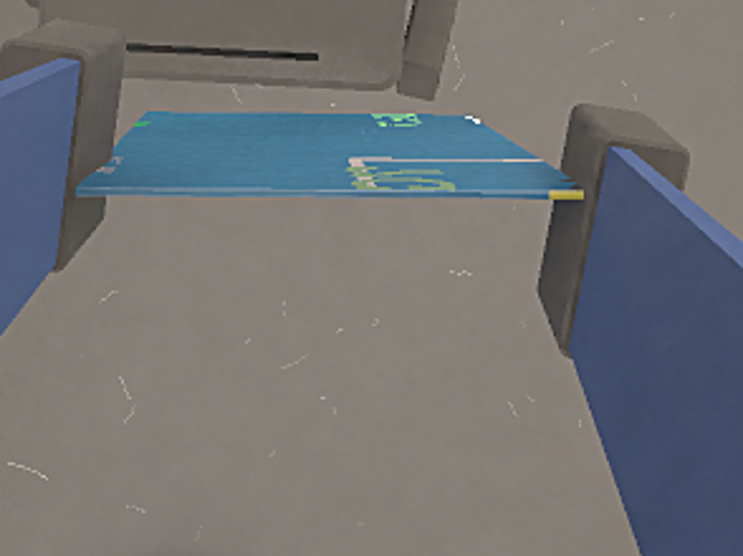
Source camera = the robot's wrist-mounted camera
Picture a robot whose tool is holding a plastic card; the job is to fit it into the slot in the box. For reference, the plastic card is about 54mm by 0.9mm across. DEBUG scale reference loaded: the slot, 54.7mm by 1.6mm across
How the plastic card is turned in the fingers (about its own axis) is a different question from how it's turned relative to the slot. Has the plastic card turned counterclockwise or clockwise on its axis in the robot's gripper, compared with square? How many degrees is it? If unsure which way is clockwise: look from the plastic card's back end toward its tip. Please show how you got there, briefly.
Across its tip, its midline runs from (154, 114) to (460, 117)
Square in the fingers, that would run from (156, 92) to (458, 138)
So it's rolled about 8° counterclockwise
Answer: 8 degrees counterclockwise
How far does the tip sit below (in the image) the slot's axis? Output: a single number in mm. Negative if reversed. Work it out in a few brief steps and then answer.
Tip at (308, 115), slot at (189, 50)
Gap along the axis ≈ 60.1 mm
Pushed straight in, it lands at (323, 67)
Its miss has a component of 15.4 px toward the bottom of the picture
Scale that way ≈ 4.7 px/mm
Offset = 15.4 / 4.7 = 3.3 mm
Answer: +3.3
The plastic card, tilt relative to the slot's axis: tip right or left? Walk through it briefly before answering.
Tip at (308, 115)
50 mm back along its center line: (321, 152)
If it were straight, that would be at (288, 180)
The difference has a component of 32.4 px right
At about 7.62 px/mm, that's 32.4 / 7.62 = 4.3 mm
Its back end leans asin(4.3 / 50) = 5° that way, so its tip points left
Answer: Left
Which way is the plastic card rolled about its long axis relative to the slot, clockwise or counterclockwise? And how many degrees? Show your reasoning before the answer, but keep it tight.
Across its tip, its midline runs from (154, 114) to (460, 117)
Matched to the slot, that would run from (154, 109) to (460, 122)
So it's rolled about 2° counterclockwise
Answer: 2 degrees counterclockwise
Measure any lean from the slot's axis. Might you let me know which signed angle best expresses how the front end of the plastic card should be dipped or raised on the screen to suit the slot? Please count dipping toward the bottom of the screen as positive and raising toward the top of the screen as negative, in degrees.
-4°
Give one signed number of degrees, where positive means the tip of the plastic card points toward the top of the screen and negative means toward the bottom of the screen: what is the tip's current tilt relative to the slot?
-4
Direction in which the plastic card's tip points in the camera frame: [-0.03, -0.10, 0.99]
